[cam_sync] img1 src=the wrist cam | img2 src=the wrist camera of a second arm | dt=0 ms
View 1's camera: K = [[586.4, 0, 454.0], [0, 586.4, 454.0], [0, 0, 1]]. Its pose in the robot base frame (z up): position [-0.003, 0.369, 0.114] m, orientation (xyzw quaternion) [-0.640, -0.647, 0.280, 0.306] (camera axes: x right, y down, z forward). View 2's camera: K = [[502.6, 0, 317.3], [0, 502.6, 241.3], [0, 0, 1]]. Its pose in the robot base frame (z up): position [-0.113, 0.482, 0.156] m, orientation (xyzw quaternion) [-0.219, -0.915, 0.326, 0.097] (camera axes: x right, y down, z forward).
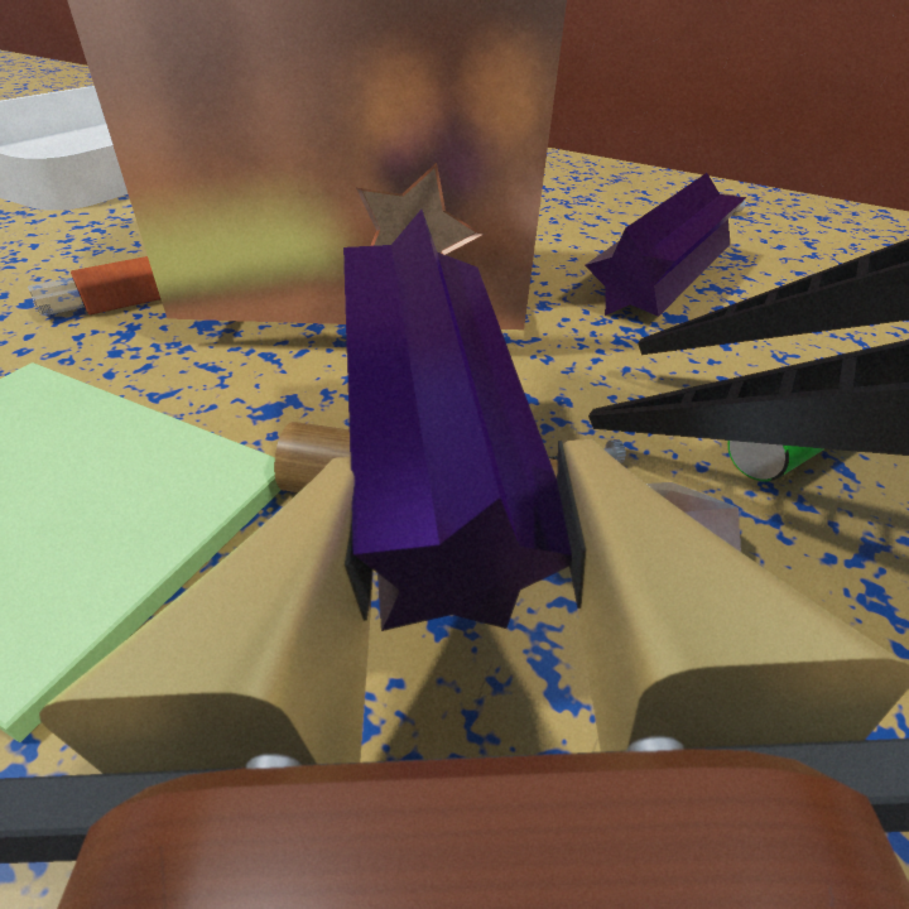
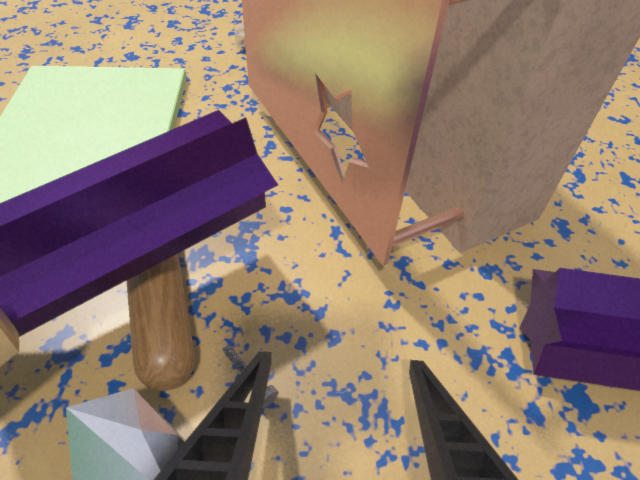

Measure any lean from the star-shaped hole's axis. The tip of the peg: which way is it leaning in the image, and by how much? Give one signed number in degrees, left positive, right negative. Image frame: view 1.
9°
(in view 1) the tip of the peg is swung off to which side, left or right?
left
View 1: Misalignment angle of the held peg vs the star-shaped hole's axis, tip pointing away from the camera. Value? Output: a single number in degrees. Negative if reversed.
-2
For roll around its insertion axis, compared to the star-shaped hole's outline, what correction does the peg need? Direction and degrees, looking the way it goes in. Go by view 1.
Clockwise 7°
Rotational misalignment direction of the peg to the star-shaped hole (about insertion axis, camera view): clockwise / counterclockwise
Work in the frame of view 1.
counterclockwise
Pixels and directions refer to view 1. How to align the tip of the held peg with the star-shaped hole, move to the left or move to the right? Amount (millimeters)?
0 mm
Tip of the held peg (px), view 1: (408, 277)
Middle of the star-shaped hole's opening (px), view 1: (414, 232)
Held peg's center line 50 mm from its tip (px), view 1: (430, 391)
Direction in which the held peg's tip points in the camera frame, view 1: [-0.15, -0.69, 0.70]
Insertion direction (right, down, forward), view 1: [-0.01, -0.66, 0.75]
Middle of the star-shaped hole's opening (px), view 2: (336, 130)
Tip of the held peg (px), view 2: (247, 157)
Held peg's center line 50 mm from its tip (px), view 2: (102, 226)
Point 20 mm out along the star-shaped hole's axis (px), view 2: (285, 146)
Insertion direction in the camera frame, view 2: [0.89, -0.34, 0.32]
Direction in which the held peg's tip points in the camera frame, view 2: [0.81, -0.47, 0.35]
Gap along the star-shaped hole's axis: 34 mm
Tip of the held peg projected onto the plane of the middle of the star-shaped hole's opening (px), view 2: (336, 130)
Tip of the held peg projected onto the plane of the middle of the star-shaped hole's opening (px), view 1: (414, 232)
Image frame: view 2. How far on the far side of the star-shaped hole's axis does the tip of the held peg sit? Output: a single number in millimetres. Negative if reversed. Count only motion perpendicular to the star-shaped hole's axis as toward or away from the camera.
0
